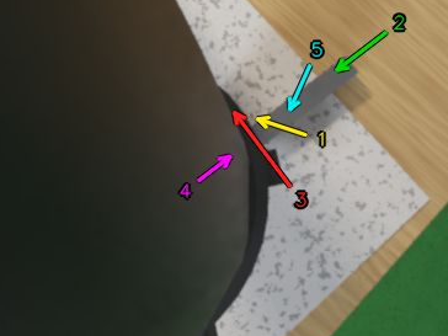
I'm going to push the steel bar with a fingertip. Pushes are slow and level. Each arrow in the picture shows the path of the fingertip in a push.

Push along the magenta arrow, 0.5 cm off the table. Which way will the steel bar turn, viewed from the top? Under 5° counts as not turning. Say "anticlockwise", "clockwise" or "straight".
straight
